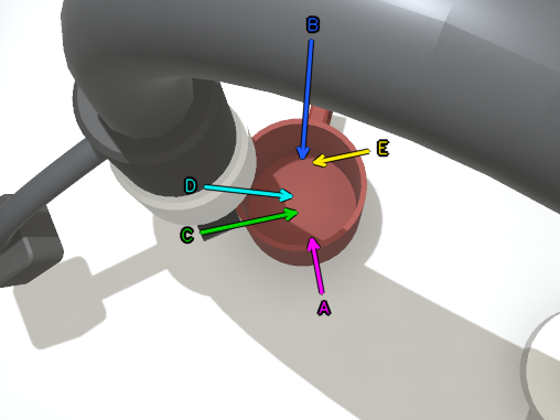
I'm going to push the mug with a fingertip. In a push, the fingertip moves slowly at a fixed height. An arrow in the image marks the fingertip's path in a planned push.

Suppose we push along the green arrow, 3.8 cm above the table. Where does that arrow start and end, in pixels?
From (201, 232) to (295, 212)

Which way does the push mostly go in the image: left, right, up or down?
right

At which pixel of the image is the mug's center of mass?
(303, 190)

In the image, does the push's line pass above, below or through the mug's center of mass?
Below it

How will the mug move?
It slides, and turns counterclockwise by about 10° (seen from above).
